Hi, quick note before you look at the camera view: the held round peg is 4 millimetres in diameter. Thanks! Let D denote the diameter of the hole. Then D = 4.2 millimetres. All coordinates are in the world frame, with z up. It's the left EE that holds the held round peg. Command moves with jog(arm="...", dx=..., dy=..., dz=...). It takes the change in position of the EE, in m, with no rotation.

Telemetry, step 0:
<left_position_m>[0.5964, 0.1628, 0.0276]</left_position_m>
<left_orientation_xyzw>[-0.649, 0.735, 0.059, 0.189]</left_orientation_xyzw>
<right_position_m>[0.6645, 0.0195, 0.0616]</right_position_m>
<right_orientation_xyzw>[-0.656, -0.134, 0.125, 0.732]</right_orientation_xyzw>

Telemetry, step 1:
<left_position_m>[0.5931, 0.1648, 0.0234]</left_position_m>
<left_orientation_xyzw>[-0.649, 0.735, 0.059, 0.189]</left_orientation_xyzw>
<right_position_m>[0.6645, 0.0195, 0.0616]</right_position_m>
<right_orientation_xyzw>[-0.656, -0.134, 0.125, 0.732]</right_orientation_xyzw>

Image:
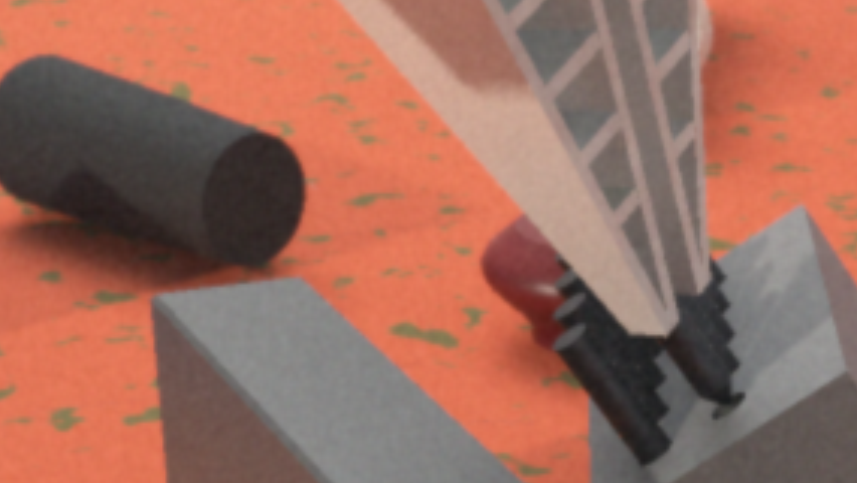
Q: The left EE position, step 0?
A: [0.5964, 0.1628, 0.0276]

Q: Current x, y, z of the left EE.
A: [0.5931, 0.1648, 0.0234]

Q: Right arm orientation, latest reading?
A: [-0.656, -0.134, 0.125, 0.732]
